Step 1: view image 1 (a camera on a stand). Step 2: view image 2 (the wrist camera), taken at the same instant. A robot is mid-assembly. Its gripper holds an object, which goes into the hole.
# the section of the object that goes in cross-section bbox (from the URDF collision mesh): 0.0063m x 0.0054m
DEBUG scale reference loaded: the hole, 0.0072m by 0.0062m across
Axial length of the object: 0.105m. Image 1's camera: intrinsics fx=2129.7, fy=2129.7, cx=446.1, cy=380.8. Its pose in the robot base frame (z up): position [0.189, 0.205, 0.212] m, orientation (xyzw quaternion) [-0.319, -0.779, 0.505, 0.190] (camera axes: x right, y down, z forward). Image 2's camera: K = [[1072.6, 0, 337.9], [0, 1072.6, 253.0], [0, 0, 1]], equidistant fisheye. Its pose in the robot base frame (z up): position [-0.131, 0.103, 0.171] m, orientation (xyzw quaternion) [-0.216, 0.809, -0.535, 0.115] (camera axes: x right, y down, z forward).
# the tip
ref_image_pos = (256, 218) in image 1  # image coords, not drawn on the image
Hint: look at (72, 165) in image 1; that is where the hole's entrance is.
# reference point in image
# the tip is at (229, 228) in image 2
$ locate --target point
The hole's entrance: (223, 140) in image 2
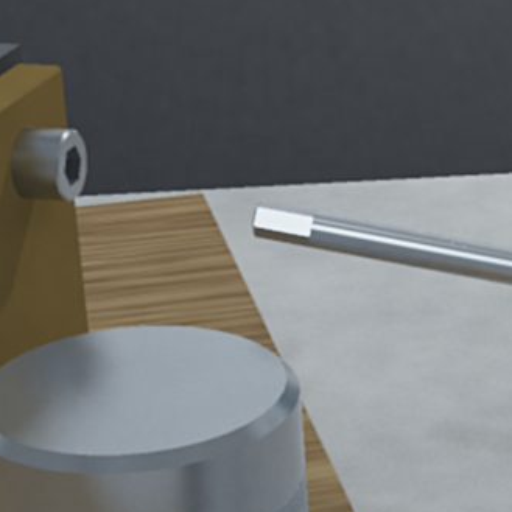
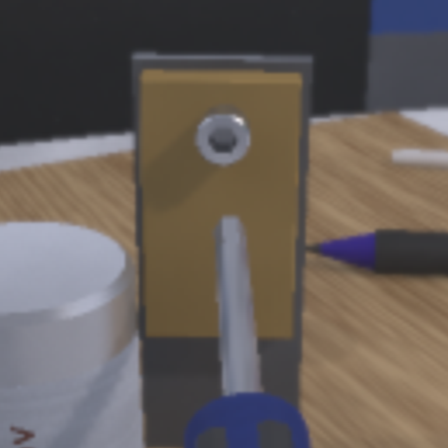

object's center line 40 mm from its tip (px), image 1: (486, 261)
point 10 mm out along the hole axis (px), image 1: (127, 169)
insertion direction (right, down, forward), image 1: [-0.97, -0.08, 0.24]
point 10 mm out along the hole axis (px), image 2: (221, 154)
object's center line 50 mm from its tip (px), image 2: (242, 386)
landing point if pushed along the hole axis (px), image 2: (234, 175)
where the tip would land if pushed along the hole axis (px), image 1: (83, 206)
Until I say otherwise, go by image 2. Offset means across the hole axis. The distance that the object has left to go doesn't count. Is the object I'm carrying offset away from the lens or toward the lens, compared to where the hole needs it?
It's offset away from the lens.
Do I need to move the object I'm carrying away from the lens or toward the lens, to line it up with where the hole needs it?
I need to move it toward the lens.
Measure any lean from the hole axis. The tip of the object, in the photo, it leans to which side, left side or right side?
left
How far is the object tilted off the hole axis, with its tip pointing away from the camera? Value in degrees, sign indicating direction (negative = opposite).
-8
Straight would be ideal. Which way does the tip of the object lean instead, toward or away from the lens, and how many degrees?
Toward the lens, 8°
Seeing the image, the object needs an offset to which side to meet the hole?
The left
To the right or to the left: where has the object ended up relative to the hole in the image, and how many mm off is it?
To the right, 3 mm
